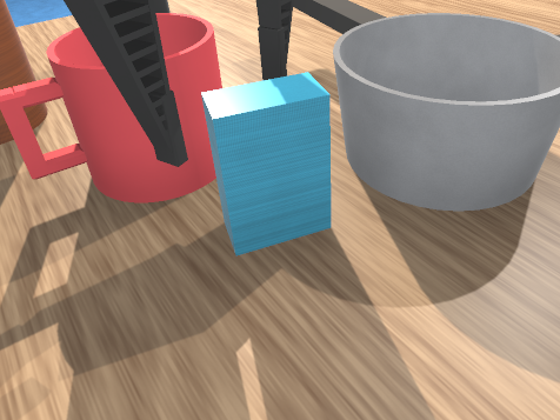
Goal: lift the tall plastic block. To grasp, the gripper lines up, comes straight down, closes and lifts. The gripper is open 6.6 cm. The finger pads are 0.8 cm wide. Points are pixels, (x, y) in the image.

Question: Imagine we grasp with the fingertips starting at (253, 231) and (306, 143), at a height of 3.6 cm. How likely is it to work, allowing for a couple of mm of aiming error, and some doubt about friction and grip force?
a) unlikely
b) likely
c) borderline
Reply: c
